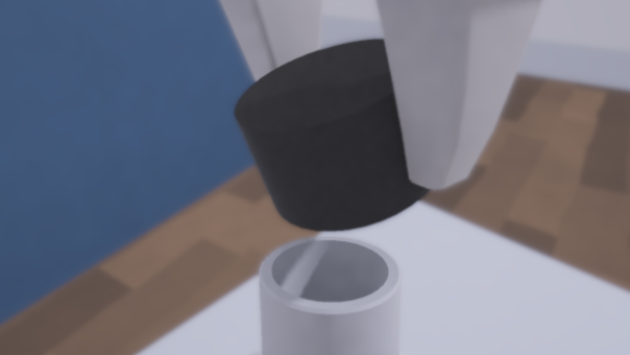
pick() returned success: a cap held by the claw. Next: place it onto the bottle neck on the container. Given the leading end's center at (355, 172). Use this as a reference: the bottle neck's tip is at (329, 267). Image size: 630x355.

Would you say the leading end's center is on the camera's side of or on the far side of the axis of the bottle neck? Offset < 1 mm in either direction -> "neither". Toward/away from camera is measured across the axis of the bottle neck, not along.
Far side
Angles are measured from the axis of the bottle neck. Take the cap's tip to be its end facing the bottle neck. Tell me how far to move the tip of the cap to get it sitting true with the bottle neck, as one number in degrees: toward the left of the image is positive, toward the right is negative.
17°
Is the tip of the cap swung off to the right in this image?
Yes.
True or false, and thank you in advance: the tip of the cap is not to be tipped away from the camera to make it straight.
True
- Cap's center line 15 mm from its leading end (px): (325, 85)
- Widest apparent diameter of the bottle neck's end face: 137 px
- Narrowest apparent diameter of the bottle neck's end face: 73 px
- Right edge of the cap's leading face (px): (443, 151)
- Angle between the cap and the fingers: 16°
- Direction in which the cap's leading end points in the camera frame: [0.32, 0.85, 0.42]
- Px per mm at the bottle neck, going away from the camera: 3.7
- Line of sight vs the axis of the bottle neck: 60°
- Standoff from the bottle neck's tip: 12 mm
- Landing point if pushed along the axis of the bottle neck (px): (355, 245)
